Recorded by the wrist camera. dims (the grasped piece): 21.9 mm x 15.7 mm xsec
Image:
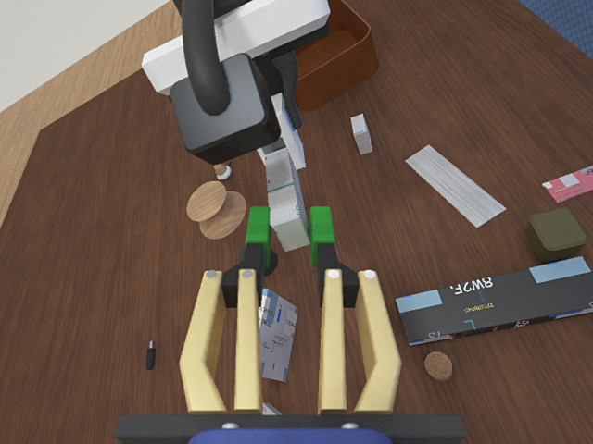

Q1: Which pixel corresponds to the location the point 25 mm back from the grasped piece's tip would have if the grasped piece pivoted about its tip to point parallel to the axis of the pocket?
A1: (281, 184)
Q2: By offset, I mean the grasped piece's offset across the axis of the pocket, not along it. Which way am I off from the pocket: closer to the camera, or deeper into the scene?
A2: Closer to the camera.
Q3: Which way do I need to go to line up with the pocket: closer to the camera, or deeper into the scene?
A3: Deeper into the scene.
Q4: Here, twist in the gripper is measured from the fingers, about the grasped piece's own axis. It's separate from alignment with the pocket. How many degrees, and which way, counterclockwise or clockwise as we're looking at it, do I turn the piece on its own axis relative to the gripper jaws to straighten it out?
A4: 19.2 degrees clockwise
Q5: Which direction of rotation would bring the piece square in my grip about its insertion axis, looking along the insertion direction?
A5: Clockwise
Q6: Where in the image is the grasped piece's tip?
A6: (281, 163)
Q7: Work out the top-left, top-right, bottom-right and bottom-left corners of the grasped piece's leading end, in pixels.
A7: (266, 155), (286, 148), (295, 172), (277, 178)
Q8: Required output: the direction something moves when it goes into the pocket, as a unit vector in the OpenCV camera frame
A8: [-0.03, -0.66, 0.75]
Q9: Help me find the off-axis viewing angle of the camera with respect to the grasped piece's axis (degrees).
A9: 31.2
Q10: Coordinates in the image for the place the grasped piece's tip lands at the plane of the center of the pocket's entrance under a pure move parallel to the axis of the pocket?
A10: (281, 152)
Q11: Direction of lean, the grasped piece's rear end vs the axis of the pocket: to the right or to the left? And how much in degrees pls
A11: 3.6° right
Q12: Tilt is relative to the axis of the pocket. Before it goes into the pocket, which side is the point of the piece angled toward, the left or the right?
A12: It's angled toward the left.
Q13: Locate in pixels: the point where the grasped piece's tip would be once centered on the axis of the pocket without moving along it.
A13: (277, 165)
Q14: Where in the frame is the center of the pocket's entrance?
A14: (277, 154)
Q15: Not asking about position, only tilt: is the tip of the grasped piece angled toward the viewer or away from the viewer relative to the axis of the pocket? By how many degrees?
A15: 0.5° toward
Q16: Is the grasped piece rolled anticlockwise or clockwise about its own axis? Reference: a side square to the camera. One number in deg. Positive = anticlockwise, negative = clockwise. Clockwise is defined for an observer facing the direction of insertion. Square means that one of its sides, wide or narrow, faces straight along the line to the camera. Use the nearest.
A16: 13.0
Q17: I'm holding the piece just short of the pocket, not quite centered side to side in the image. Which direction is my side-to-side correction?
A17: Leftward.
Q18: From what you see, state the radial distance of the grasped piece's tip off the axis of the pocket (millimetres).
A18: 3.2
